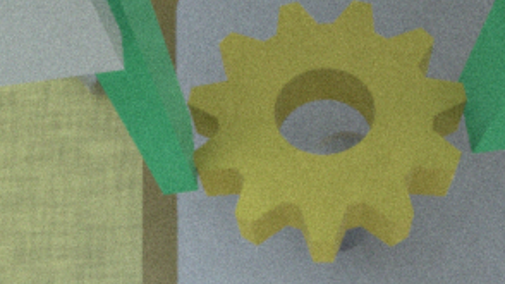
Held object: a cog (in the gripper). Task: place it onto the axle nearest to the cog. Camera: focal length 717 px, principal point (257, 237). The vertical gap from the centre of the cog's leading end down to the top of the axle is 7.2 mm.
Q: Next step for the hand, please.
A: Tilt the cog's top 3° right and 7° towards the camera, pivoting on its lower end. Move the cog 4.1 mm right and 0.8 mm towards the camera. Then slide it straight on.
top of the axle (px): (347, 165)
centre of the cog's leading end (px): (324, 139)
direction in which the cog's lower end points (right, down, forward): [0.09, 0.38, 0.92]
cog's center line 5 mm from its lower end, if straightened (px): (325, 126)
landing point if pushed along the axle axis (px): (322, 157)
